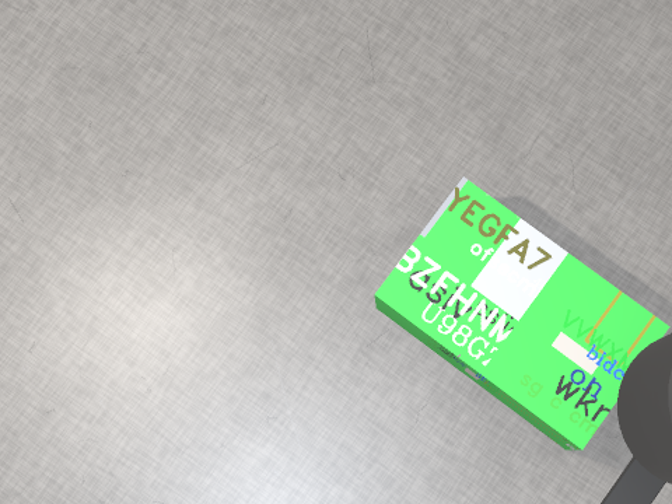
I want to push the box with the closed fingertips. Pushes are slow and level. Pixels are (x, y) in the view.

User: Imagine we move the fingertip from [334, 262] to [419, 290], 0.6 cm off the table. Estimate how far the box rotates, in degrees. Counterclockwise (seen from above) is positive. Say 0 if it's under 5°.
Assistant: 0
